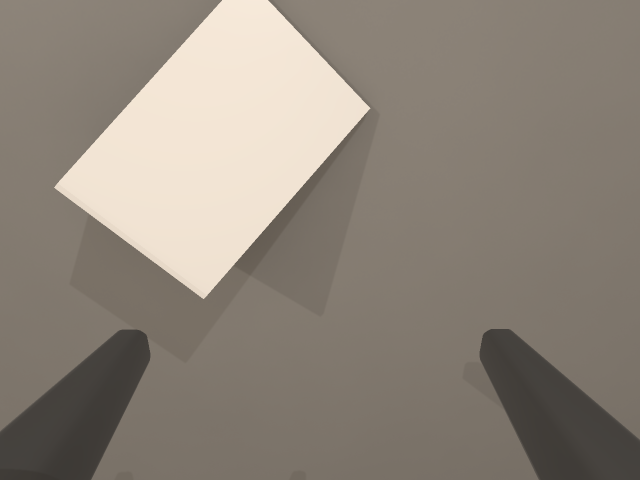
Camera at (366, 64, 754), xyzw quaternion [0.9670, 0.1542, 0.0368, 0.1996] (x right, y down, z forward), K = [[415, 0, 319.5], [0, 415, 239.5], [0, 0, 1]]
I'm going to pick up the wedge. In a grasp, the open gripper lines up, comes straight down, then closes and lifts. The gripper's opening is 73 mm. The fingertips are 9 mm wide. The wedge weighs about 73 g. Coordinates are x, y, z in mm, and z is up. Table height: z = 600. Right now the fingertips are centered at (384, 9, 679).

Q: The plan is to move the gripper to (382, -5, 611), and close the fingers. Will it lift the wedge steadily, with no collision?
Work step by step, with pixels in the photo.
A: Open fingertips: (204, 258) and (395, 258)
Their height above the table: 11 mm
Way in: a finger hits the wedge at (189, 281).
Answer: No.
